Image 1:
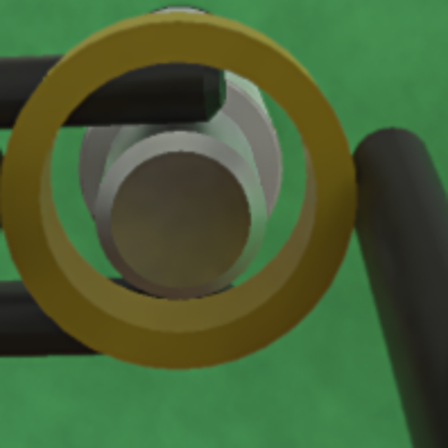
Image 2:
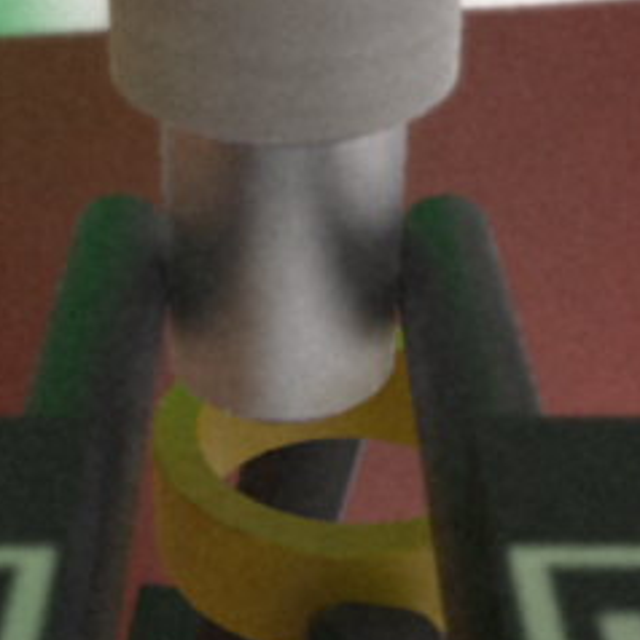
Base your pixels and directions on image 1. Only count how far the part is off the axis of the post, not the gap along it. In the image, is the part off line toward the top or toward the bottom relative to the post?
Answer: Toward the top
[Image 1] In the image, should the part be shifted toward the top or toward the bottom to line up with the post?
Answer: Toward the bottom
